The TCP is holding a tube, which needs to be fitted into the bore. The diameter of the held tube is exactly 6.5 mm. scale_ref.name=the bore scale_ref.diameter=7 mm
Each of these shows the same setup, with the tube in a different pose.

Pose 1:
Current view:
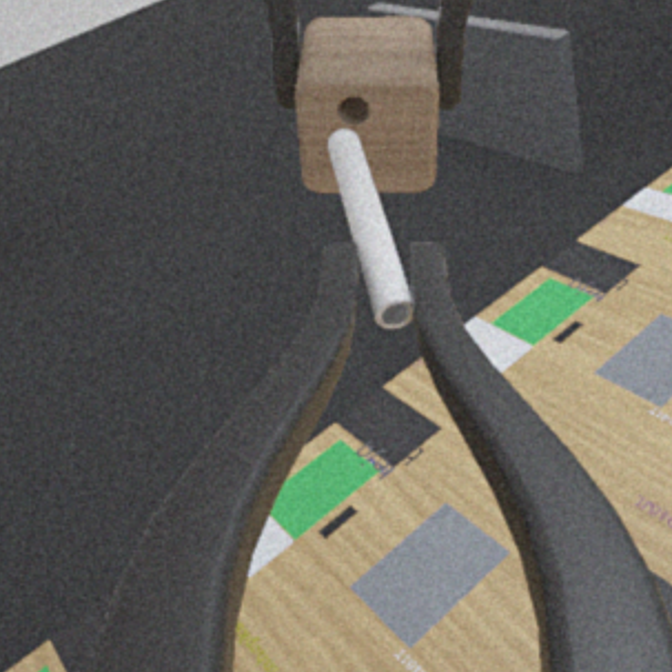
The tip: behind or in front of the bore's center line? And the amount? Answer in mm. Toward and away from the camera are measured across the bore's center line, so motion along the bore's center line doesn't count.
Behind, 1.2 mm
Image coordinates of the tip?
(343, 143)
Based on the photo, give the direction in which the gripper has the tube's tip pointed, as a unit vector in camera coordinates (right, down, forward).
[-0.20, -0.63, 0.75]
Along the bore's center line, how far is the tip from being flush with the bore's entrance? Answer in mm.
11.1 mm

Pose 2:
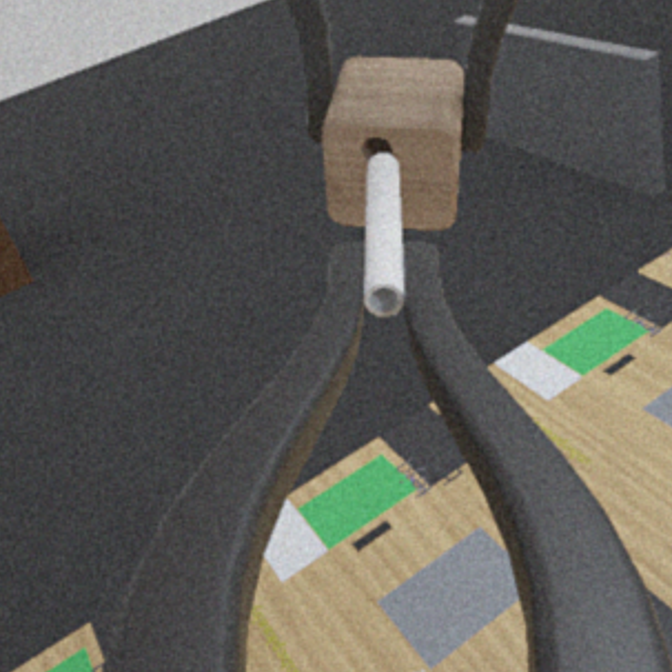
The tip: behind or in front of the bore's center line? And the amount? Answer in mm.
In front, 3.5 mm
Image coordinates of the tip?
(383, 167)
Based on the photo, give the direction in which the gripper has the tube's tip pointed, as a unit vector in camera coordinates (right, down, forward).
[0.00, -0.49, 0.87]
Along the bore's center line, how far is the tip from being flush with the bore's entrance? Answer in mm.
11.2 mm

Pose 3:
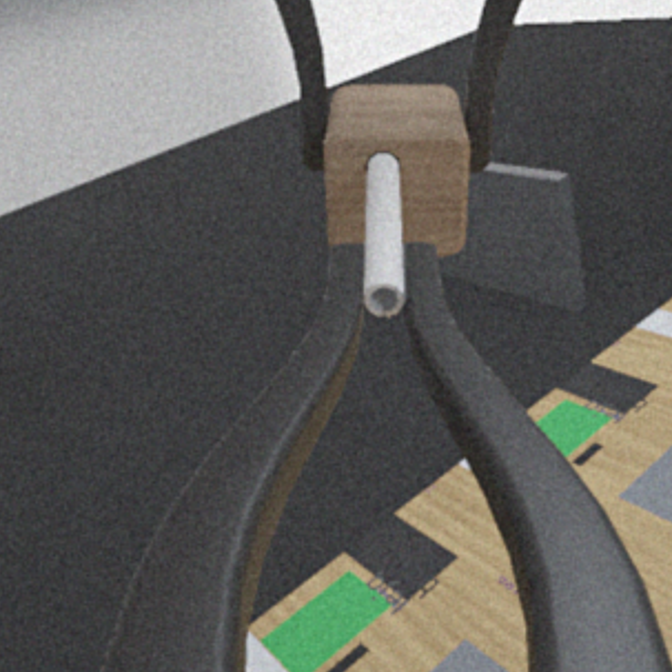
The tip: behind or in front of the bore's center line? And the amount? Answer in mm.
0.0 mm
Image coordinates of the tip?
(383, 167)
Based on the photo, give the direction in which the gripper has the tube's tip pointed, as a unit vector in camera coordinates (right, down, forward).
[0.00, -0.49, 0.87]
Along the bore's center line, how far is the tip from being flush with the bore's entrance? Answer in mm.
0.1 mm

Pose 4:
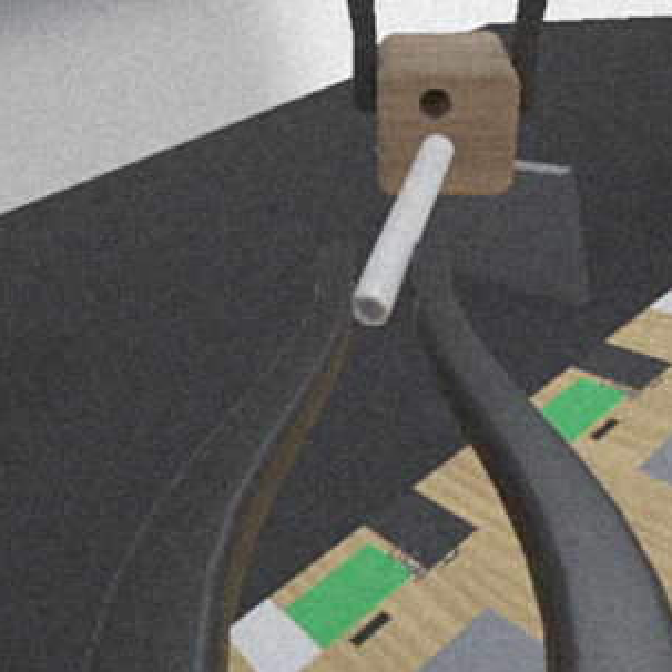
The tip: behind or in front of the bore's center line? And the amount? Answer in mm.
Behind, 5.0 mm
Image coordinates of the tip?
(437, 149)
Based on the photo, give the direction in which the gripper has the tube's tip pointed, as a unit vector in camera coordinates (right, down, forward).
[0.27, -0.59, 0.76]
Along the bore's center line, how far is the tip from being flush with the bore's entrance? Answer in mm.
12.8 mm

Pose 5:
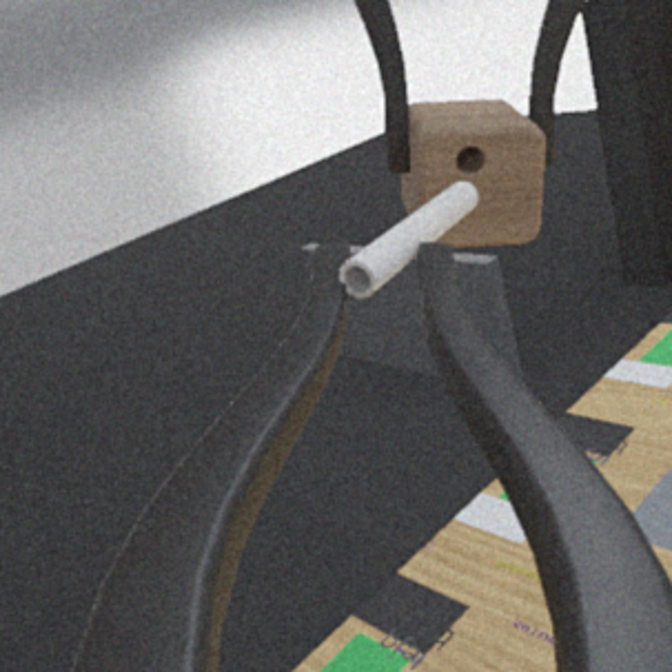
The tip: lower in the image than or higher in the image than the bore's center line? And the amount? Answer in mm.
Lower, 1.2 mm
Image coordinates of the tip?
(463, 196)
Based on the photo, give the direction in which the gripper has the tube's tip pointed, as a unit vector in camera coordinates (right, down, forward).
[0.41, -0.31, 0.86]
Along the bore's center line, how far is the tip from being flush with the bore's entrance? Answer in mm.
22.2 mm

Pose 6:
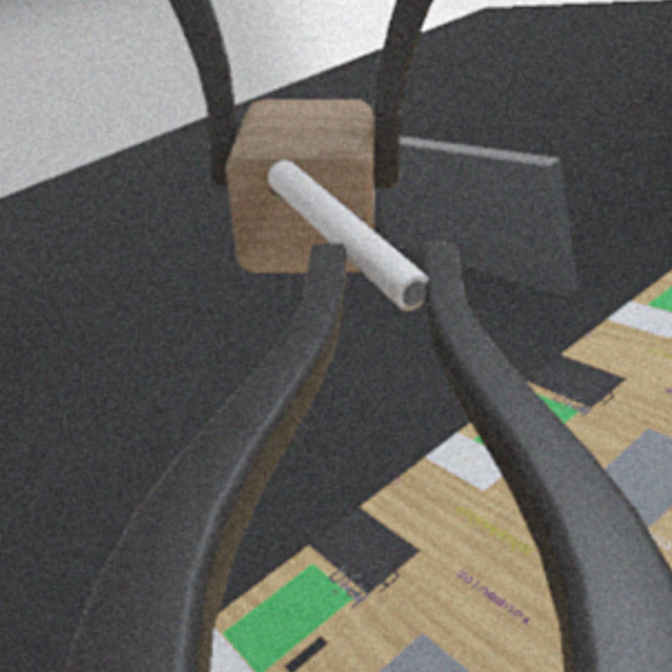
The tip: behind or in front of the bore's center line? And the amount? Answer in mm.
In front, 3.7 mm
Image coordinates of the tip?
(282, 175)
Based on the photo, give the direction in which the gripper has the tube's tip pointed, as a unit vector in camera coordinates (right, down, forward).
[-0.50, -0.44, 0.75]
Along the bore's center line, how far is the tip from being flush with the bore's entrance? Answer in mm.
2.8 mm

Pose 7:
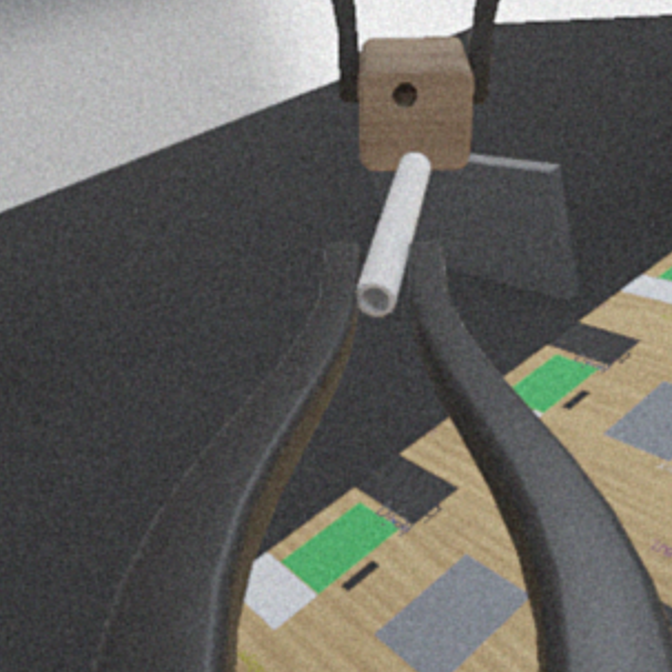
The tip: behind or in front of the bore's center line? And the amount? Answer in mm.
In front, 2.4 mm
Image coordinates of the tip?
(414, 167)
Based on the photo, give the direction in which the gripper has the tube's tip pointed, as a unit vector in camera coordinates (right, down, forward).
[0.16, -0.49, 0.85]
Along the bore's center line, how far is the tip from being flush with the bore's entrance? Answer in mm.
53.0 mm

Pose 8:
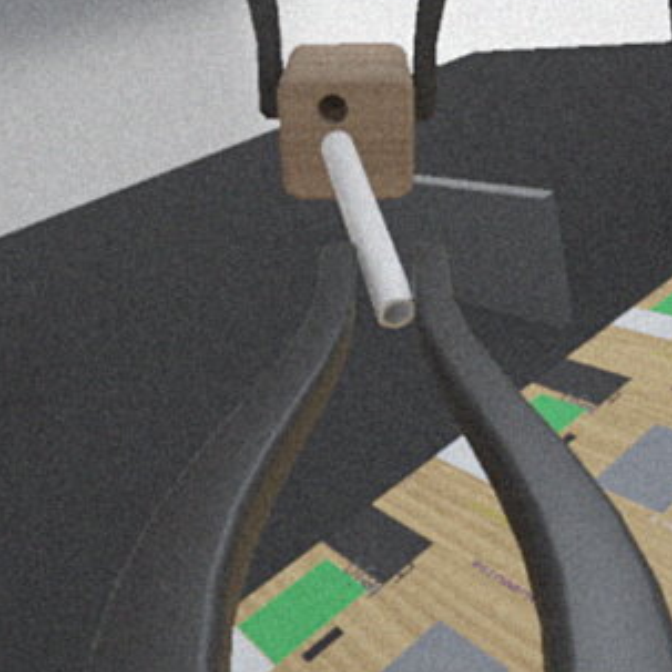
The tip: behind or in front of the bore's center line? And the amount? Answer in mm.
Behind, 1.4 mm
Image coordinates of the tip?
(336, 145)
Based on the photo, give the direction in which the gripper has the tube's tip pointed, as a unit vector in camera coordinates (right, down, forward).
[-0.23, -0.62, 0.75]
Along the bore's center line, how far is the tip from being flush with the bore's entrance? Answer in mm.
18.6 mm
